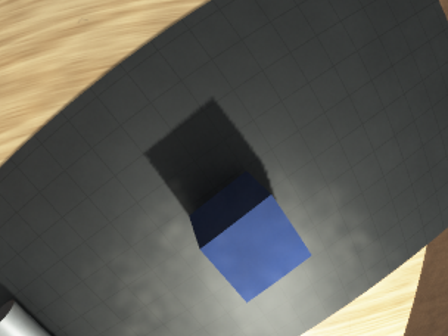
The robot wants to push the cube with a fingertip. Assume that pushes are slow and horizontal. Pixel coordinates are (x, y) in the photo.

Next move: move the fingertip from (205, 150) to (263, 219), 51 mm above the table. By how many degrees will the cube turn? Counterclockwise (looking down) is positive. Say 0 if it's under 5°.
-26
